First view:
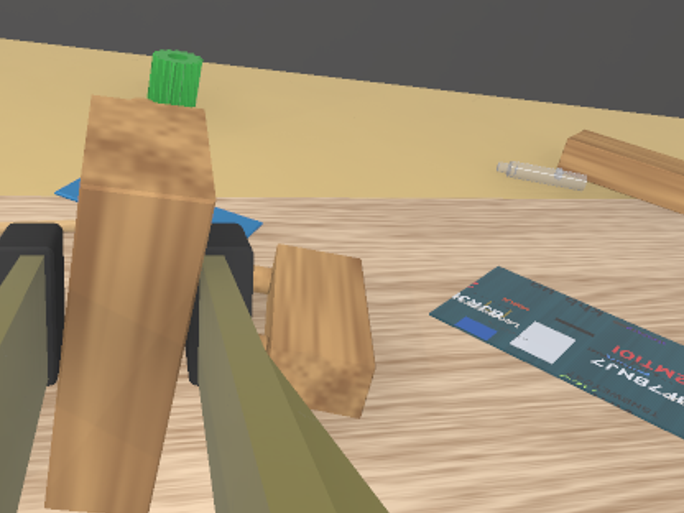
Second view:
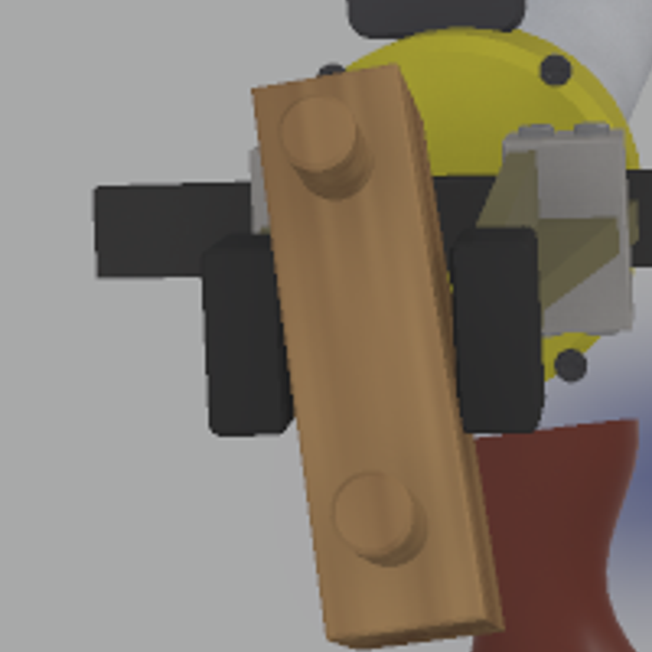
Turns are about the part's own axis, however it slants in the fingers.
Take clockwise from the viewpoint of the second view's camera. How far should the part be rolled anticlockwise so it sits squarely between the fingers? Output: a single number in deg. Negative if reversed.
-8
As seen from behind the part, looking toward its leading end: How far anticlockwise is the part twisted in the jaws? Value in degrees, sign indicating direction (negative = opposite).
-8
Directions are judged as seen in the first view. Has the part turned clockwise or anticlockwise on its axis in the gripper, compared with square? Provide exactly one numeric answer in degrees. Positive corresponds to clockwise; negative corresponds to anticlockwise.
8
